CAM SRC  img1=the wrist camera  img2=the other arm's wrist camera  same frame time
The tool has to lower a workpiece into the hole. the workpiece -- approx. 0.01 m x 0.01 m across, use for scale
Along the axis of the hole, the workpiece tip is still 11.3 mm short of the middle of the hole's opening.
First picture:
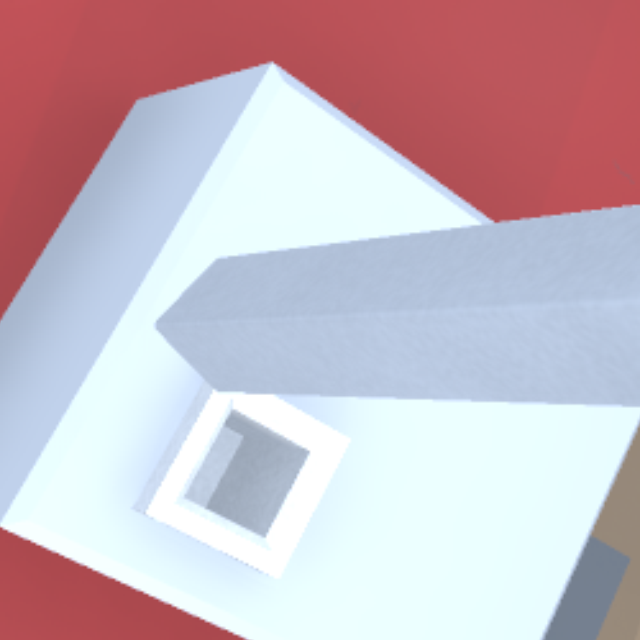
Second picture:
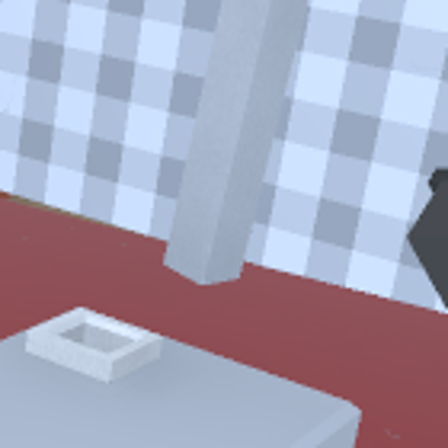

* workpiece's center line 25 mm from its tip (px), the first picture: (347, 319)
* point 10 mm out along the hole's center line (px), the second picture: (104, 279)
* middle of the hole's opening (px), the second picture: (96, 333)
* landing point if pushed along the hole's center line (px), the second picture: (190, 329)
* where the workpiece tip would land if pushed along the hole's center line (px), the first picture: (179, 322)
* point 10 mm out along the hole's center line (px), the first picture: (291, 485)
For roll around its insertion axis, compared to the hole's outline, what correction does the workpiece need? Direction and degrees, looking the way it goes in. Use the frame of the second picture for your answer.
Counterclockwise 15°
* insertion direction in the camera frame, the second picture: [-0.10, 0.93, 0.35]
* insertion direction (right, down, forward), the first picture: [-0.62, 0.00, 0.79]
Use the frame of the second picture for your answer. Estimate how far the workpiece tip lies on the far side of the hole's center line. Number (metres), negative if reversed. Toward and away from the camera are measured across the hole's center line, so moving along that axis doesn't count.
0.0093
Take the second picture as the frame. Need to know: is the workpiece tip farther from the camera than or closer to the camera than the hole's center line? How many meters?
0.0093 m farther
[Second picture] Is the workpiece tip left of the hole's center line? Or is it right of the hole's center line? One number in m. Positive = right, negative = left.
0.0163
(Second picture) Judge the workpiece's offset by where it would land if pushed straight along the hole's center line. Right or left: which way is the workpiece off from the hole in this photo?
It's off to the right.
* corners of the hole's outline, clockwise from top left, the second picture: (53, 331), (86, 316), (137, 335), (106, 350)
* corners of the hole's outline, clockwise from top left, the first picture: (236, 408), (314, 452), (269, 539), (187, 498)
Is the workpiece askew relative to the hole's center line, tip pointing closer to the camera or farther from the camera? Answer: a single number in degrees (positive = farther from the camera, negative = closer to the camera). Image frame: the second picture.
3
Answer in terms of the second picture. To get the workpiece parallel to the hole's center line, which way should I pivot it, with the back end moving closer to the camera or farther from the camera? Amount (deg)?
3° farther
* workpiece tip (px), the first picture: (220, 325)
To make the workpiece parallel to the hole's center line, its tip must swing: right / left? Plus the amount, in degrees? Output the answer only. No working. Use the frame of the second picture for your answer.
3° right
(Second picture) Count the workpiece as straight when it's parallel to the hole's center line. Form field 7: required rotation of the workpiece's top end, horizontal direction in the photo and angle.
Left, 3°
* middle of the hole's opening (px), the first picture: (252, 474)
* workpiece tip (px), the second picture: (201, 270)
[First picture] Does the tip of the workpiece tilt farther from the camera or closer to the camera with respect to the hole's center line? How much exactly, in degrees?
3° closer
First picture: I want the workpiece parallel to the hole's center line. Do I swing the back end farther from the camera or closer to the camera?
closer
